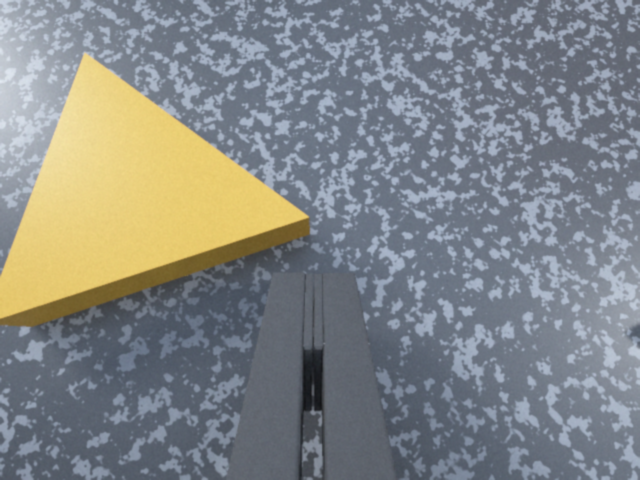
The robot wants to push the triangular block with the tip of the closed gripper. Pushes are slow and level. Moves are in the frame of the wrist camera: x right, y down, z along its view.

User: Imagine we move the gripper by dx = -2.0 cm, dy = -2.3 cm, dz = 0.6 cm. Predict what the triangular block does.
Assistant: It slides, and turns counterclockwise by about 25° (seen from above).
